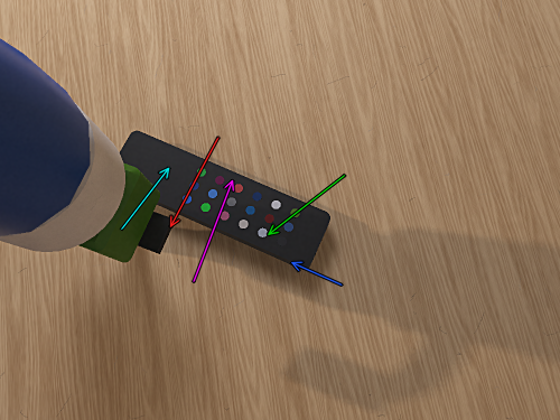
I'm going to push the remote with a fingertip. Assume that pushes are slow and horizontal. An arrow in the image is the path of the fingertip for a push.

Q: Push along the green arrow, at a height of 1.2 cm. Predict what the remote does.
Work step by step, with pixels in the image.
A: The push goes from (344, 175) to (268, 234).
In the image, it goes mostly left.
The center of mass is at (219, 199).
The push's line passes below the center of mass.
Pushing left, below the center of mass, turns it clockwise.
Answer: It slides, and turns clockwise by about 25° (seen from above).
